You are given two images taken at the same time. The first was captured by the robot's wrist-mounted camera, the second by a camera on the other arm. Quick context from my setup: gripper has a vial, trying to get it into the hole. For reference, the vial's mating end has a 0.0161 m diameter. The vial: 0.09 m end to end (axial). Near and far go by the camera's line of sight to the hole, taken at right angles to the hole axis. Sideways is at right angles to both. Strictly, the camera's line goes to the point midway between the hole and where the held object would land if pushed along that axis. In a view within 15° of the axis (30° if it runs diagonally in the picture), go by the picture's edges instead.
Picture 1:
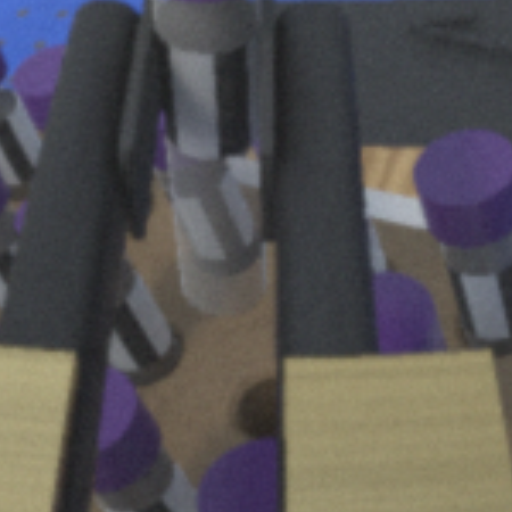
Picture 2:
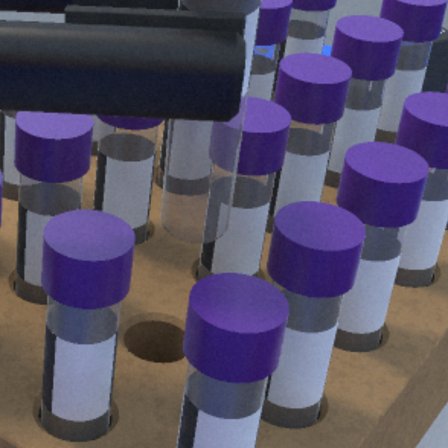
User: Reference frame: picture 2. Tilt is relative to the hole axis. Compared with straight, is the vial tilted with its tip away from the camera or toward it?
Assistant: It's tilted with its tip away from the camera.
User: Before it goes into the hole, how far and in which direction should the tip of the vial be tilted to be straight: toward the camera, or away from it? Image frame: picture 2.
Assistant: 15° toward the camera
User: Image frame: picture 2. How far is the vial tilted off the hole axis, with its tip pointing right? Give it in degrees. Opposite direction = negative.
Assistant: 1
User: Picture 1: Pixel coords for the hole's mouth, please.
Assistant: [274, 404]
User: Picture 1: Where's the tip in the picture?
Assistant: [224, 286]
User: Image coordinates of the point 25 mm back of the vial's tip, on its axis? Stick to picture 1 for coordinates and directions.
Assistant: [218, 201]
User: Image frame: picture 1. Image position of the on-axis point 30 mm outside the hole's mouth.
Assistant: [232, 325]
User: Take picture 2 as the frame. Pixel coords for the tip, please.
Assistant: [194, 221]
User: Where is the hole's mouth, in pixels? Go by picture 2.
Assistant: [158, 337]
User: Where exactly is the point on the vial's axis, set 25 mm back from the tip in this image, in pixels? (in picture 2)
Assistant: [203, 145]
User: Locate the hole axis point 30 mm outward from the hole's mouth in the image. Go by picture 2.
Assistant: [169, 239]
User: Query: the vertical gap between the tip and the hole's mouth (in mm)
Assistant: 36.0
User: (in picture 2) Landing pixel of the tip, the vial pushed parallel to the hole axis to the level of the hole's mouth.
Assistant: [179, 339]
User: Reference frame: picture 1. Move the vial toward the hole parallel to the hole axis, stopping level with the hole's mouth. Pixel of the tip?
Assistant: [275, 384]
